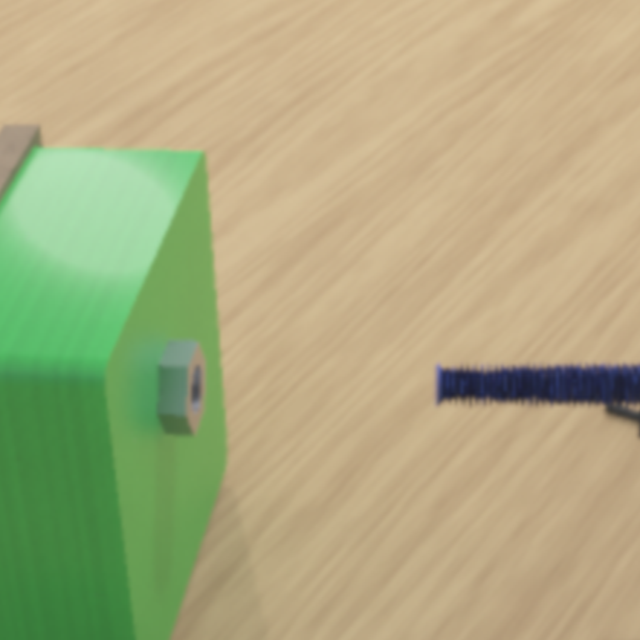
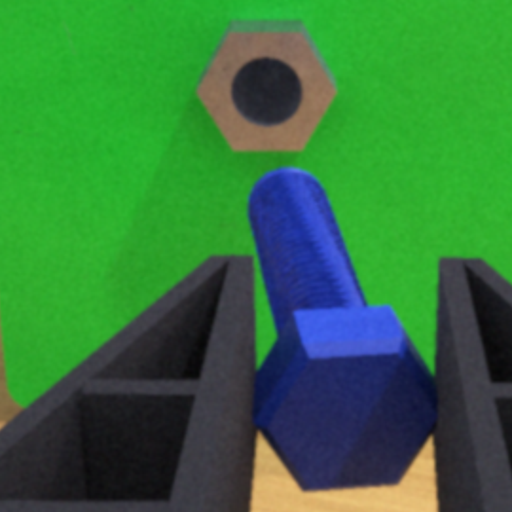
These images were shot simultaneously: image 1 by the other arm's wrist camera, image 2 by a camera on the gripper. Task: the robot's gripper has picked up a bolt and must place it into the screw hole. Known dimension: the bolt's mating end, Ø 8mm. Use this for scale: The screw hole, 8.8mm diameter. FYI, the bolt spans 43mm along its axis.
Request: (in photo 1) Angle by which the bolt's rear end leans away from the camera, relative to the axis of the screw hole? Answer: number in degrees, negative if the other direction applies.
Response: 6
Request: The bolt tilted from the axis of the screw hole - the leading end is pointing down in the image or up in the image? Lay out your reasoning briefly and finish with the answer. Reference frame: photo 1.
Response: Leading end at (436, 385)
30 mm back along its center line: (611, 384)
If it were straight, that would be at (611, 393)
The difference has a component of 9.2 px up in the image
At about 5.82 px/mm, that's 9.2 / 5.82 = 1.6 mm
Its rear end leans asin(1.6 / 30) = 3° that way, so its leading end points down in the image
=> Down
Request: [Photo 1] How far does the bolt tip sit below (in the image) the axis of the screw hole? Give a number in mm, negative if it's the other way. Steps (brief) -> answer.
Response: Leading end at (436, 385), screw hole at (196, 388)
Gap along the axis ≈ 42.8 mm
Pushed straight in, it lands at (198, 373)
Its miss has a component of 15.9 px up in the image
Scale that way ≈ 5.55 px/mm
Offset = 15.9 / 5.55 = 2.9 mm
=> -2.9
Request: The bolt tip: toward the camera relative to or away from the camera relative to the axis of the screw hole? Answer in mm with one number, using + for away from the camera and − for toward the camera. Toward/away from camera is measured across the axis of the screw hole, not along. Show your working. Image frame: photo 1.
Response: Photo 1: leading end at (436, 385), screw hole at (196, 388)
Photo 2: leading end at (286, 204), screw hole at (266, 92)
Let g be the gap along the axis, d the offset away from photo 1's camera, and s the offset downward in photo 1
s ≈ -2.9 mm
In photo 1 it looks 42.0 mm out along the axis: 0.98 g + 0.21 d = 42.0
In photo 2 it looks 2.3 mm across the axis (right is positive): 0.86 d - 0.51 s = 2.3
Solving: g = 42.7 mm, d = 1.0 mm
=> 1.0
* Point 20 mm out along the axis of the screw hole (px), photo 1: (306, 394)
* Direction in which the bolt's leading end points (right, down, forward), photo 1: [-0.99, -0.01, 0.14]
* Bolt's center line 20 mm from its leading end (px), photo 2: (313, 290)
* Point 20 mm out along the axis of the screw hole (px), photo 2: (265, 145)
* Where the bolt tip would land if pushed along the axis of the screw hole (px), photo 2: (285, 77)
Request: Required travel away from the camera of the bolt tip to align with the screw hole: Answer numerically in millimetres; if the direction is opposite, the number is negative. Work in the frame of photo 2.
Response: 1.9
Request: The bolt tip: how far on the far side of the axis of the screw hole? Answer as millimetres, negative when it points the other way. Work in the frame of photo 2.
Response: -1.9
